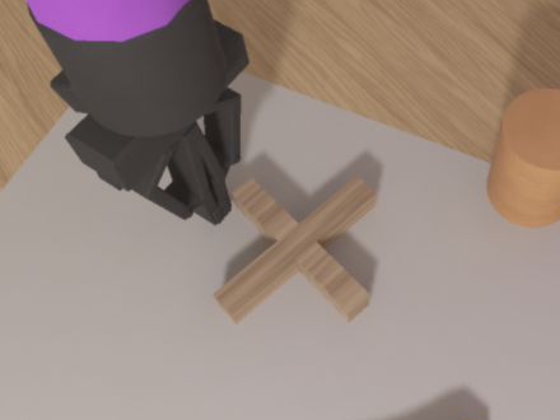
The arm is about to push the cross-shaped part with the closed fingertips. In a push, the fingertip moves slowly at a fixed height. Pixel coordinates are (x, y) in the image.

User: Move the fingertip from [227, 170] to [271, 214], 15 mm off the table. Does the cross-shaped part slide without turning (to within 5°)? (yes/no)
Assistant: yes
